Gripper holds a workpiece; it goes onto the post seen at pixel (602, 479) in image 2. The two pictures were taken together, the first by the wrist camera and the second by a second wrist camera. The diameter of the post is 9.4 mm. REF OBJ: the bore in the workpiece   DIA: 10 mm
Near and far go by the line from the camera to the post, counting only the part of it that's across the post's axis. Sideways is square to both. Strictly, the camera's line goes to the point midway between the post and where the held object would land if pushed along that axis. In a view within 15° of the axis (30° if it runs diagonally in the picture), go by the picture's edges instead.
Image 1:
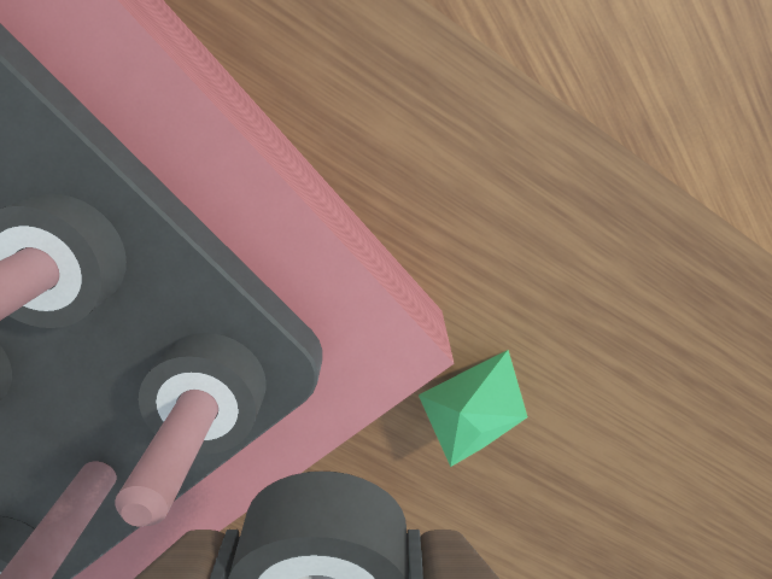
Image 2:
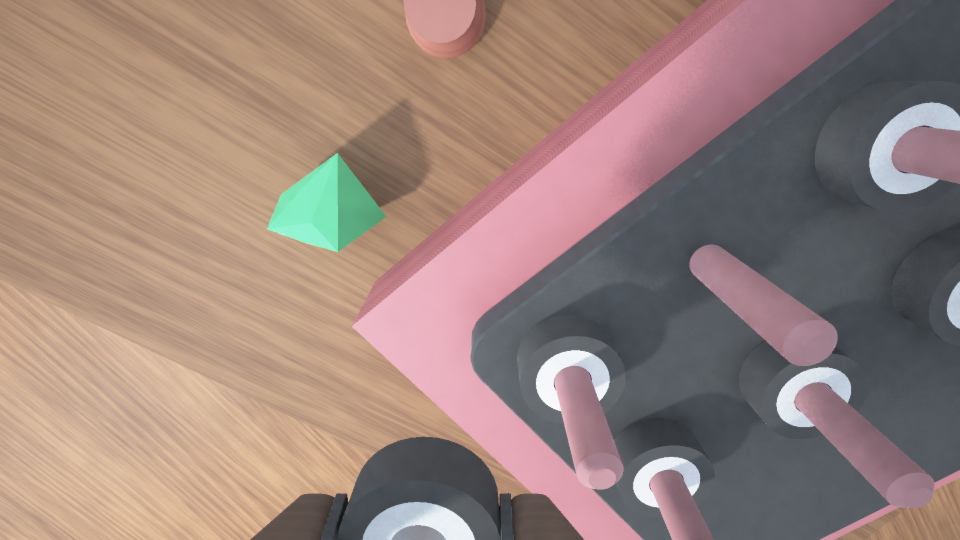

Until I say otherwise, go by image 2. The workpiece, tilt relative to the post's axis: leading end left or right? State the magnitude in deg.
Left, 1°
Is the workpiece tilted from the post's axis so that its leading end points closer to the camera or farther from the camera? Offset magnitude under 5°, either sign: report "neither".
Farther
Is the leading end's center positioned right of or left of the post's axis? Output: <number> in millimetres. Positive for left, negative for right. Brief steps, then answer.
Leading end at [426, 496], post at [602, 479]
Gap along the axis ≈ 3.1 mm
Pushed straight on, it lands at [428, 483]
Its miss has a component of 173.5 px left
Scale that way ≈ 5.09 px/mm
Offset = 173.5 / 5.09 = 34.1 mm
Final answer: +34.1
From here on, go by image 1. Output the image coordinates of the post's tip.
[136, 515]
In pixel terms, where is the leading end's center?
[326, 524]
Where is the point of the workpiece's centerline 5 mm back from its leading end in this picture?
[323, 550]
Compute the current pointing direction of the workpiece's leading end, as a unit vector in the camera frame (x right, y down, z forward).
[0.00, -0.48, 0.88]
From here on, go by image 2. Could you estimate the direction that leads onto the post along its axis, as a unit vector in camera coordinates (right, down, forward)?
[0.00, -0.38, 0.93]
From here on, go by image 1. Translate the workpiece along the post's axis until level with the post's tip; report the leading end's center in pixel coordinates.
[328, 510]
